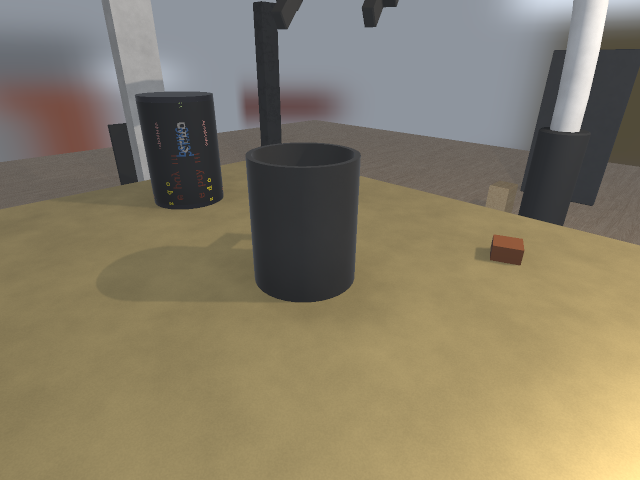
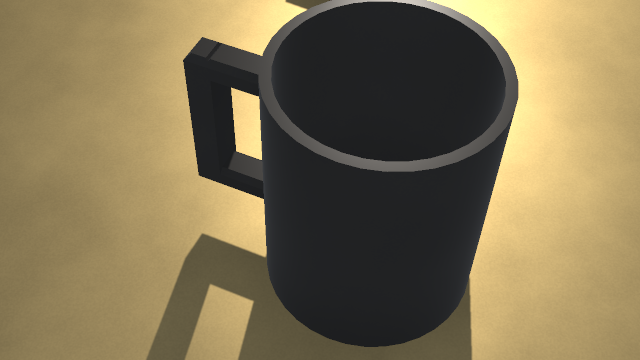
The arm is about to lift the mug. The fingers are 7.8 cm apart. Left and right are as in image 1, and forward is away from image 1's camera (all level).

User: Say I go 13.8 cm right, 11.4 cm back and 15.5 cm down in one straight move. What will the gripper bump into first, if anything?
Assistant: Nothing
